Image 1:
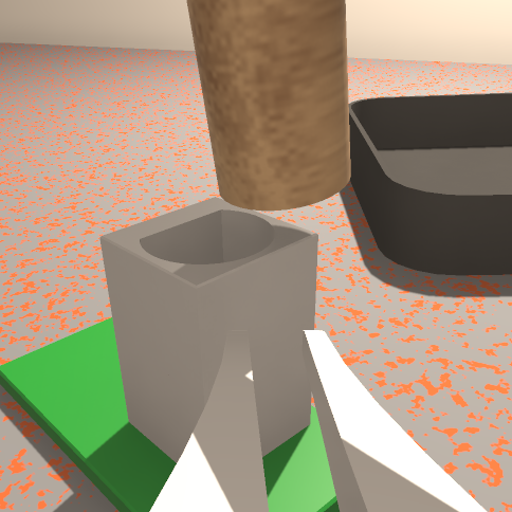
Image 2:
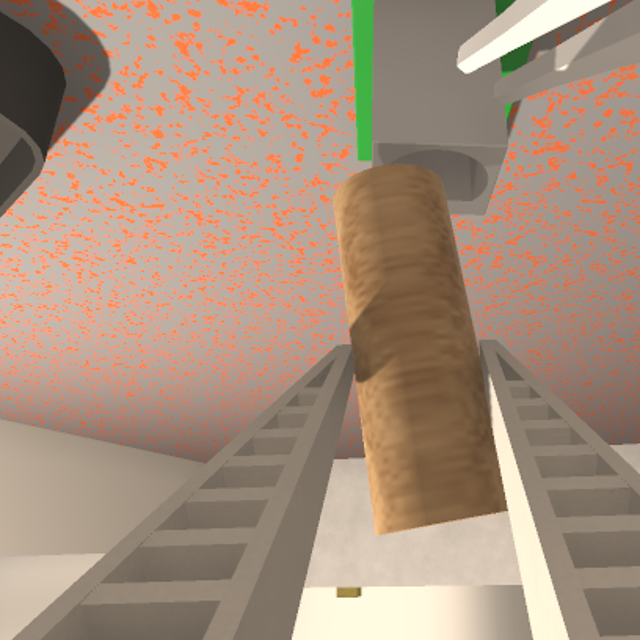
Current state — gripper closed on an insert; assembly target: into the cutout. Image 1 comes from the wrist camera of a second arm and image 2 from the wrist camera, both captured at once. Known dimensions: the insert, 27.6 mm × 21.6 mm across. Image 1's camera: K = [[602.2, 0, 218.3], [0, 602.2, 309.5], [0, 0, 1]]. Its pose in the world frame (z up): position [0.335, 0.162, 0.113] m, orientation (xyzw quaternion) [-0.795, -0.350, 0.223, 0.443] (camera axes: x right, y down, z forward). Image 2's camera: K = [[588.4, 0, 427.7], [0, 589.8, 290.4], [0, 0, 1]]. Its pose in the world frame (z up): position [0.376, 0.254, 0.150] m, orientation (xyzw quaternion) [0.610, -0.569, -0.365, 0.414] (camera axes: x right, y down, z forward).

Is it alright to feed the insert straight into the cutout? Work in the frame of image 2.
No. Swing the insert's tail end 8 degrees to the left, pivoting on its tip. Roll it 6 degrees clockwise, as seen from its tail end. Move the insert 11.8 mm to the right and 11.5 mm further from the camera. Then push it straight in.
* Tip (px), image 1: (283, 179)
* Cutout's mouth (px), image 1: (207, 234)
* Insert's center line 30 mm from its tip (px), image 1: (267, 24)
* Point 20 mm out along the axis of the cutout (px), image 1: (201, 142)
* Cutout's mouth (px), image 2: (434, 182)
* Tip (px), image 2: (388, 197)
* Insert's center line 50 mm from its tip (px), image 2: (422, 395)
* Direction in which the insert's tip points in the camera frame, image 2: [-0.17, -0.91, 0.37]
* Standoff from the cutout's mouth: 11.6 mm
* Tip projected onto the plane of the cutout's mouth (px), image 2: (389, 157)
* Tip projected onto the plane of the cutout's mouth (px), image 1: (282, 230)
